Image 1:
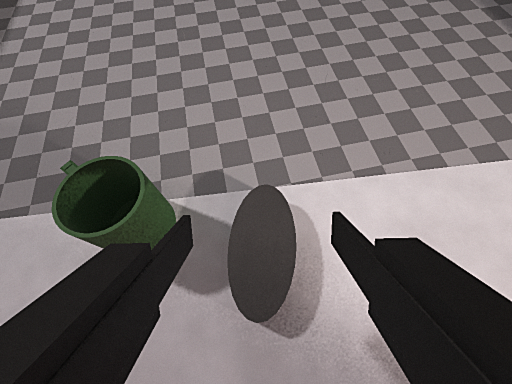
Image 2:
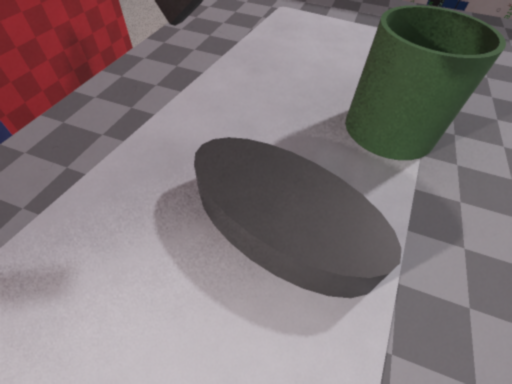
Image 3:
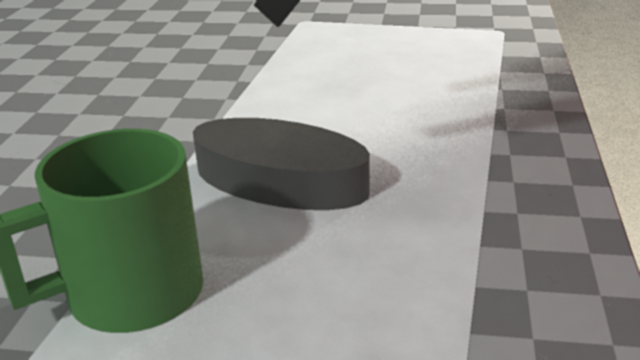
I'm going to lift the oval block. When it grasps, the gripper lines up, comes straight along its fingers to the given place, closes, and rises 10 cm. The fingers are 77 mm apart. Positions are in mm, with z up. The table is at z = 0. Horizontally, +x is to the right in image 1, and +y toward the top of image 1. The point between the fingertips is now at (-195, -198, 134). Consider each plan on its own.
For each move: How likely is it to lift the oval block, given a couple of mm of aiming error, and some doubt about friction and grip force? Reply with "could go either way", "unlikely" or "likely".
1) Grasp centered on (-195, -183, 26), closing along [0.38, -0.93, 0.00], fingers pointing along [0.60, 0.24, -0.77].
unlikely
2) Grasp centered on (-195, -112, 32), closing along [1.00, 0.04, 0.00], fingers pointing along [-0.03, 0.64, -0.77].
unlikely
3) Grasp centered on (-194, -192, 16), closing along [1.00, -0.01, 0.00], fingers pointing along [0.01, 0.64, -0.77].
likely
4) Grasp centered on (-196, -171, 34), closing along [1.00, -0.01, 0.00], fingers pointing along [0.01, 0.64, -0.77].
could go either way
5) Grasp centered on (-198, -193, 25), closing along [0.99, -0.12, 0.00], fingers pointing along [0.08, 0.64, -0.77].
likely
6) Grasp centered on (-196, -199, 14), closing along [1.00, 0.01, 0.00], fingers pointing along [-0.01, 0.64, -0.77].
likely
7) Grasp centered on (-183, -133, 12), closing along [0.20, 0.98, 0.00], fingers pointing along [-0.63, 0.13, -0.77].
unlikely
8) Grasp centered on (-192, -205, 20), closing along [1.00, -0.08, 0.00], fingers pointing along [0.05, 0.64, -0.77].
likely
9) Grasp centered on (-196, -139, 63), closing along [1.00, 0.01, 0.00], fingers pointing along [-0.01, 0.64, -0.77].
unlikely
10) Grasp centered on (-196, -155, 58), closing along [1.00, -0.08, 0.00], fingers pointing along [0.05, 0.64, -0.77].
unlikely
